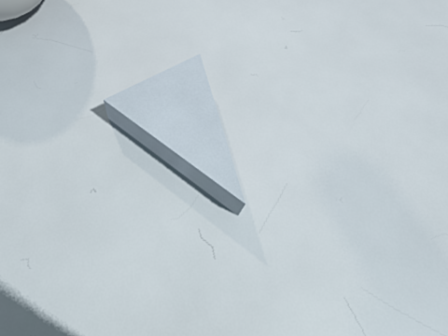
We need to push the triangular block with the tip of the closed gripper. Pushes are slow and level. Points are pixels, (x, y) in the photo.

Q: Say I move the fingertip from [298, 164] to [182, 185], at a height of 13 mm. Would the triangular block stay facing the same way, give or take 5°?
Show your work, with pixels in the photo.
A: In the photo, it goes mostly left.
The center of mass is at [179, 122]. Projected to the push's height, it's at [180, 118].
The push's line passes below the center of mass.
Pushing left, below the center of mass, turns it clockwise.
Answer: No
